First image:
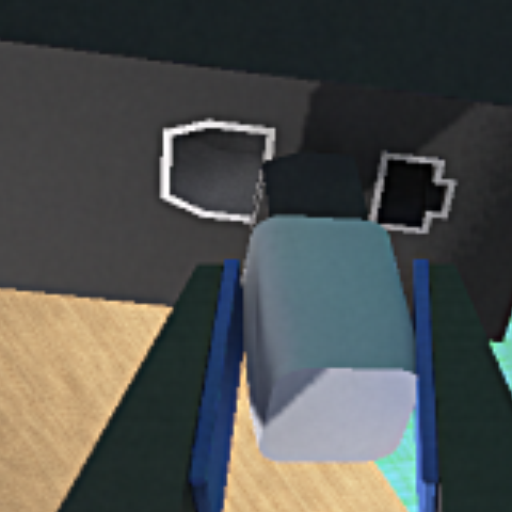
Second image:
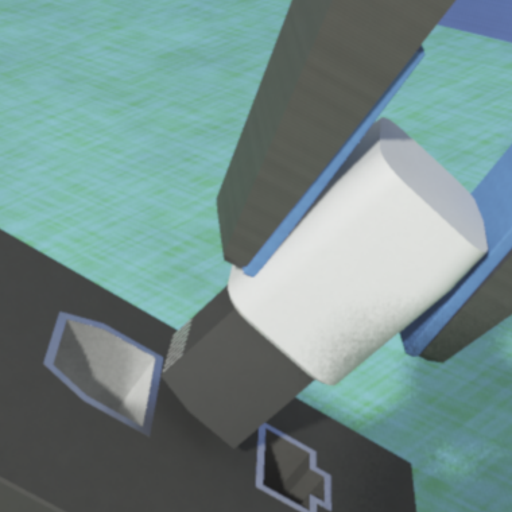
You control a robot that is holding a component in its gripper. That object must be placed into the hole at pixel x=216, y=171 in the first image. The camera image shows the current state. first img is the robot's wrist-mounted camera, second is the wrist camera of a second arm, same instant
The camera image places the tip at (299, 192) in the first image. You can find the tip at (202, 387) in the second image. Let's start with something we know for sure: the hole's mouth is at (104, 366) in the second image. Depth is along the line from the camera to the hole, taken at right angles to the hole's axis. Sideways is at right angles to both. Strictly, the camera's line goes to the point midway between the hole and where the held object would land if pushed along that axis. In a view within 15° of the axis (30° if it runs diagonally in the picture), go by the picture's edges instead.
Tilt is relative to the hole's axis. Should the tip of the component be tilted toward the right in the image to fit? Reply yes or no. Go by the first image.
yes
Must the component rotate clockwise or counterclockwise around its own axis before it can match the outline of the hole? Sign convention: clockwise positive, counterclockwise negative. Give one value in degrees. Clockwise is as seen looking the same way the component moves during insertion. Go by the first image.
-4
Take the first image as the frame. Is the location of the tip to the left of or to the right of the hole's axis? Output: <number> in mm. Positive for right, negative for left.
11.7
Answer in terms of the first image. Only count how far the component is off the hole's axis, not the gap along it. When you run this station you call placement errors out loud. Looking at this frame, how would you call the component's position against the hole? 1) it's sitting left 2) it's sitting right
2
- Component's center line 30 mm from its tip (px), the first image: (329, 360)
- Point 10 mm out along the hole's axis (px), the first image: (207, 218)
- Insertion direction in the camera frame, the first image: [0.00, -0.64, 0.77]
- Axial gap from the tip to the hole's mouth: 3.7 mm
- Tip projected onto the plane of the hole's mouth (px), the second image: (186, 407)
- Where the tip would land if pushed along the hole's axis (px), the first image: (301, 175)
